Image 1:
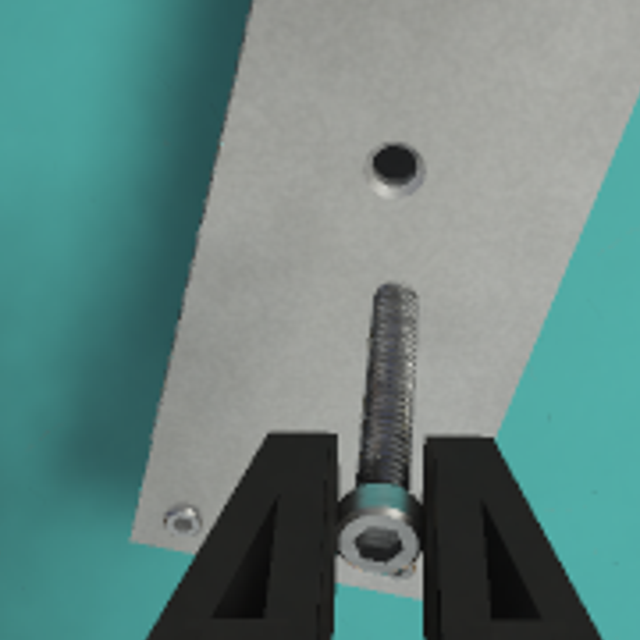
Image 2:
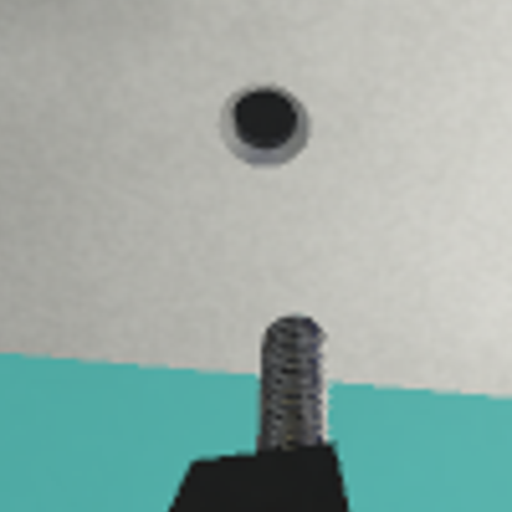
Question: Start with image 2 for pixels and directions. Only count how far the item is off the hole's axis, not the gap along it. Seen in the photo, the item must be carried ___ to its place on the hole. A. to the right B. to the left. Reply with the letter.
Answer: B
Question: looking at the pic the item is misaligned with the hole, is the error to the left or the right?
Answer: to the right
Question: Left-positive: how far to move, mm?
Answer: 2 mm
